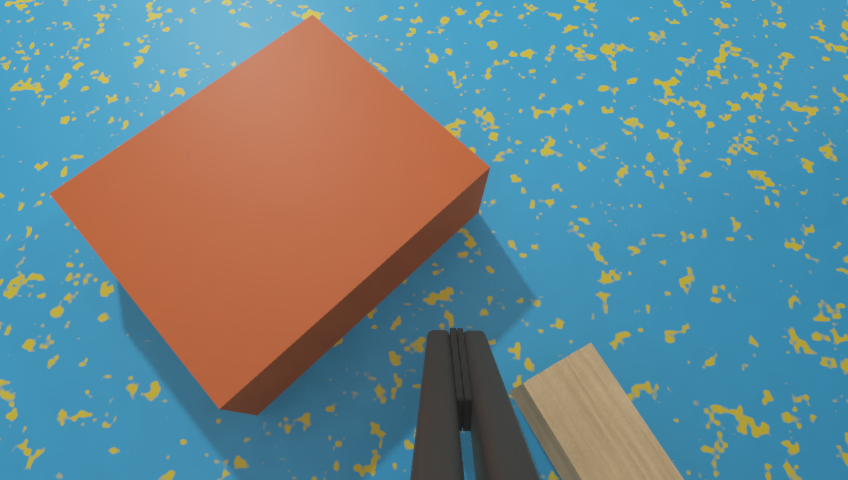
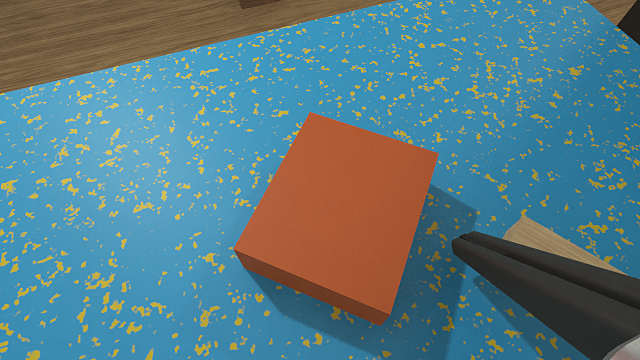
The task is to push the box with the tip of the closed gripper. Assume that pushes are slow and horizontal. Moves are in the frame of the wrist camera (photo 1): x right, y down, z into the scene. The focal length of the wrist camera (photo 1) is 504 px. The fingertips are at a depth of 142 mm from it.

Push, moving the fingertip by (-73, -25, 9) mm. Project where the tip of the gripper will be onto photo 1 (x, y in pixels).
(211, 250)

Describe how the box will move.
It slides, and turns clockwise by about 35° (seen from above).
